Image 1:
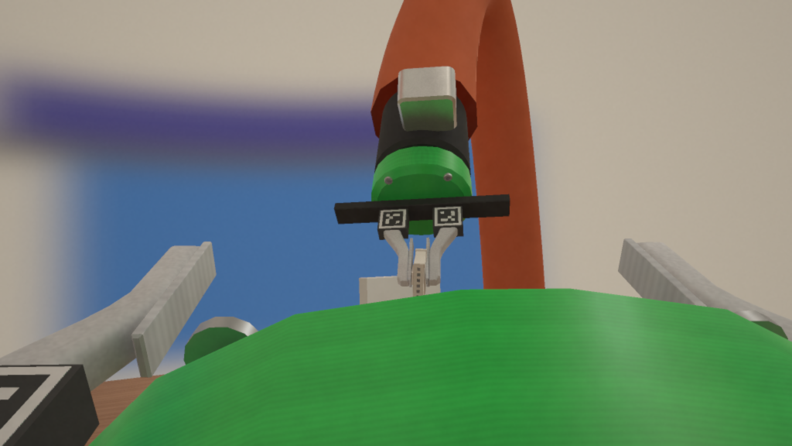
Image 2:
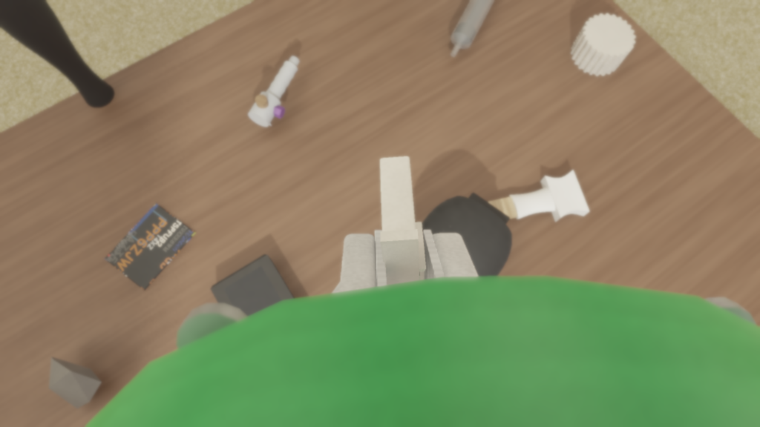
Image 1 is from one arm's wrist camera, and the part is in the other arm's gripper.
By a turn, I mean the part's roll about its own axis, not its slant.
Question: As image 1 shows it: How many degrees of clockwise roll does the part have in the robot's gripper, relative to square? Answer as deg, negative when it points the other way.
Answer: 5
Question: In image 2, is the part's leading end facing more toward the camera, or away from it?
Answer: away
